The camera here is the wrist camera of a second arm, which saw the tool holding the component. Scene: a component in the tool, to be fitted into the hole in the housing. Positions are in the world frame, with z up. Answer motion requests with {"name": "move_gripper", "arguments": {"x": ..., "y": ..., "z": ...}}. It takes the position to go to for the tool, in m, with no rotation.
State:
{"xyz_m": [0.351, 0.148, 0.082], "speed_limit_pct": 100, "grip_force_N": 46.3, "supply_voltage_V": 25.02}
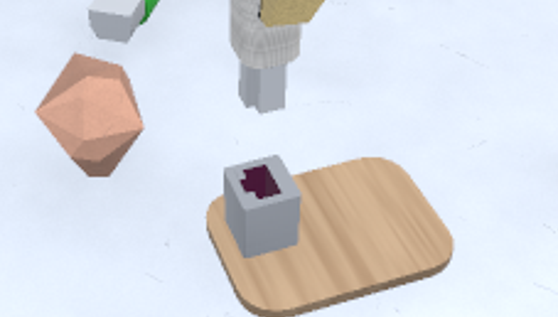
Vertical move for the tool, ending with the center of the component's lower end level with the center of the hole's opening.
{"name": "move_gripper", "arguments": {"x": 0.351, "y": 0.148, "z": 0.053}}
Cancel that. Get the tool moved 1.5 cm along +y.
{"name": "move_gripper", "arguments": {"x": 0.351, "y": 0.163, "z": 0.082}}
